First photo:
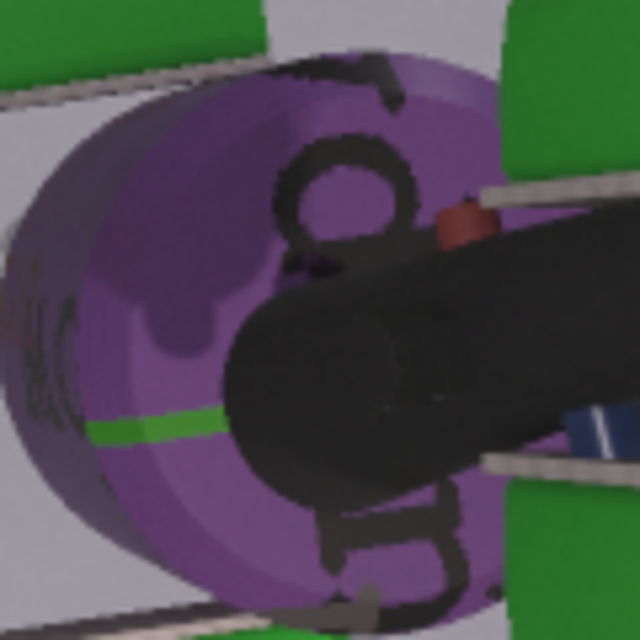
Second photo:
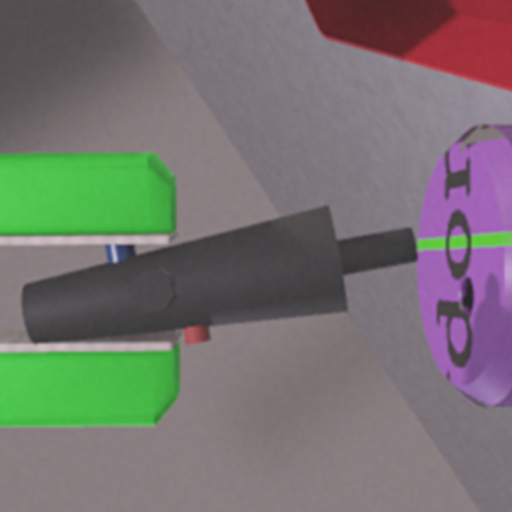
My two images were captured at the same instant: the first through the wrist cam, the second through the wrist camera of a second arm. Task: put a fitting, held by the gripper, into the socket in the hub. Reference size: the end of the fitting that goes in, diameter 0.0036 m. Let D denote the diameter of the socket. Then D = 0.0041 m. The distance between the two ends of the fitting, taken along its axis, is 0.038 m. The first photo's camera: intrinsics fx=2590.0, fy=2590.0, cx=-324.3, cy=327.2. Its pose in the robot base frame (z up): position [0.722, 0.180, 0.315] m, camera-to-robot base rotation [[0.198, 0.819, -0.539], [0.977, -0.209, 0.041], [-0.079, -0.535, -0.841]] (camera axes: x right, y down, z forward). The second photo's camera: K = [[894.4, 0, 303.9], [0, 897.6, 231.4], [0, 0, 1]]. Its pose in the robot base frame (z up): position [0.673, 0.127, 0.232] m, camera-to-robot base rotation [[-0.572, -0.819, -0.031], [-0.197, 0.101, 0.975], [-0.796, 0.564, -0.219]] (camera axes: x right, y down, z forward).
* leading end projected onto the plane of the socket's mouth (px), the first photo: [220, 410]
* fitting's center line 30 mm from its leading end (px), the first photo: [597, 309]
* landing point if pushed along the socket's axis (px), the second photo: [486, 244]
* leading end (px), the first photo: [261, 420]
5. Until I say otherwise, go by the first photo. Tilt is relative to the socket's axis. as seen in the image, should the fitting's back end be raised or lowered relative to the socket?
it should be lowered.
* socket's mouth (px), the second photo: [466, 295]
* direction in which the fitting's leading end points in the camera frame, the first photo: [-0.20, 0.17, 0.96]
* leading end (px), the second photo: [414, 244]
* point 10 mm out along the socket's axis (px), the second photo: [375, 296]
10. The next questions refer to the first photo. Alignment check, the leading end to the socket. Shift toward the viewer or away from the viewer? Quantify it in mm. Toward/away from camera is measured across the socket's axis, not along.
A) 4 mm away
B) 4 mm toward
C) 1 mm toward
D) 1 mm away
A
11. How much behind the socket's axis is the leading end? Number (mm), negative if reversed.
-4
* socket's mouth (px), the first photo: [313, 292]
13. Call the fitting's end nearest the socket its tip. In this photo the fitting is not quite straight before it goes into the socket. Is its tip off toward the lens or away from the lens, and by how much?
Toward the lens, 7°
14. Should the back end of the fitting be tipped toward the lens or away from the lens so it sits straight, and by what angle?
Toward the lens, 7°
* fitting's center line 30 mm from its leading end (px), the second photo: [114, 298]
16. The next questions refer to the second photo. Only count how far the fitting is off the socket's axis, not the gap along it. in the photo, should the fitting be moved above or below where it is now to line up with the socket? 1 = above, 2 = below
2
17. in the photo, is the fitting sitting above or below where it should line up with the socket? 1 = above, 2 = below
1
